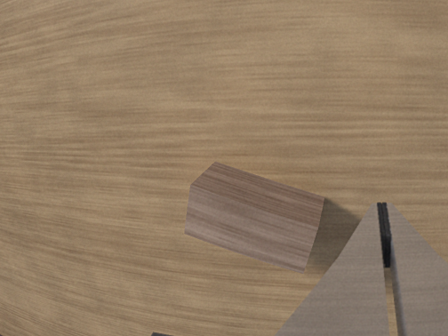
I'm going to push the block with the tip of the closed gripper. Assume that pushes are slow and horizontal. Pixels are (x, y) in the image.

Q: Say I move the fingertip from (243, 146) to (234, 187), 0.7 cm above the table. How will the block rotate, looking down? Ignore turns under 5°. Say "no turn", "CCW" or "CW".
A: CCW
